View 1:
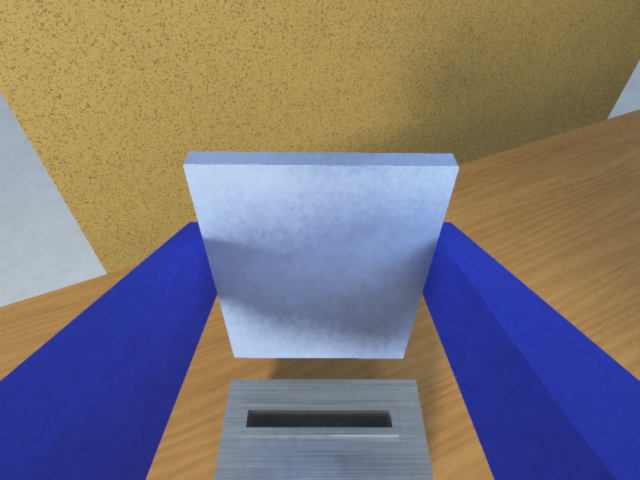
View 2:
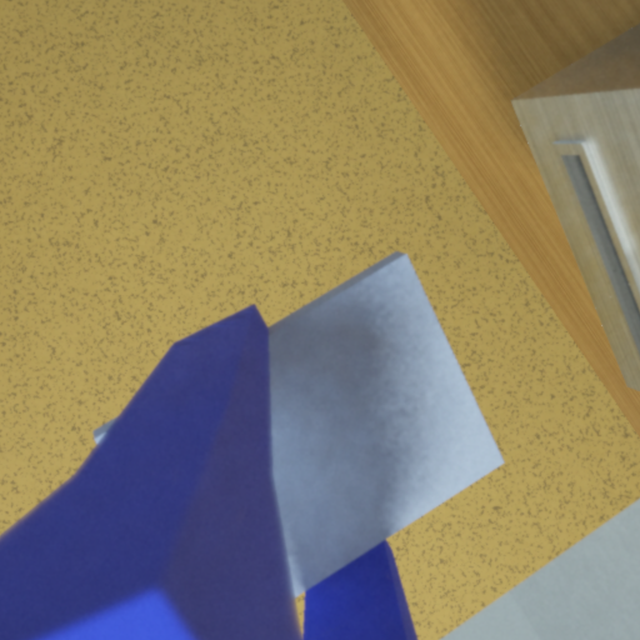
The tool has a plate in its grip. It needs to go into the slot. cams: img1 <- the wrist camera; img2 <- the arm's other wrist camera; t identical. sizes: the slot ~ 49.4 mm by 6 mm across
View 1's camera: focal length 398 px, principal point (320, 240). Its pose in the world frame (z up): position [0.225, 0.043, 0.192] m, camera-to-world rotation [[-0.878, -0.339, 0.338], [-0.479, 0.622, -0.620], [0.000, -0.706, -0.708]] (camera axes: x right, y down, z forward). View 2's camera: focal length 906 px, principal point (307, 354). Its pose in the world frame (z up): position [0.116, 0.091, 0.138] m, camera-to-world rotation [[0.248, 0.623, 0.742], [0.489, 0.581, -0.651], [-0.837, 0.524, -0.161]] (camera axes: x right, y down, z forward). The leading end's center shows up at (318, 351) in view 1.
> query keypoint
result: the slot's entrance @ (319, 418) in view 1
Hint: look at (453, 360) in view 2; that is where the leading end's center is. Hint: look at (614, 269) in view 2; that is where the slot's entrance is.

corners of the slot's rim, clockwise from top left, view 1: (248, 409), (390, 409), (392, 427), (245, 427)
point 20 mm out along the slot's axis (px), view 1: (319, 393)
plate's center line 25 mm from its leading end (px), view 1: (319, 297)
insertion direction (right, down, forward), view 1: [0.00, 0.71, 0.71]
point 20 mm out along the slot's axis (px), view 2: (532, 323)
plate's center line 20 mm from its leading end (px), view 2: (365, 414)
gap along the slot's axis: 35.4 mm
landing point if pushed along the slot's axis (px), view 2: (597, 266)
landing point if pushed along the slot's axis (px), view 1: (319, 402)
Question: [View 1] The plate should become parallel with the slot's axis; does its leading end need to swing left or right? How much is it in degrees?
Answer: right, 1°
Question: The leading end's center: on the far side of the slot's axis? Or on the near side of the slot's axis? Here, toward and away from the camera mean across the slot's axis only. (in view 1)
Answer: far side
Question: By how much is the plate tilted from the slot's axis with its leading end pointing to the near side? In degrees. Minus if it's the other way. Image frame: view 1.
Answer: 1
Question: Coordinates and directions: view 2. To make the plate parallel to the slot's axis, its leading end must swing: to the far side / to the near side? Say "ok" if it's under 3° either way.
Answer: ok
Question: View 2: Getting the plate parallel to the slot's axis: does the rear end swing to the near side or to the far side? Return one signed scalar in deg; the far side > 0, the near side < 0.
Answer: -1
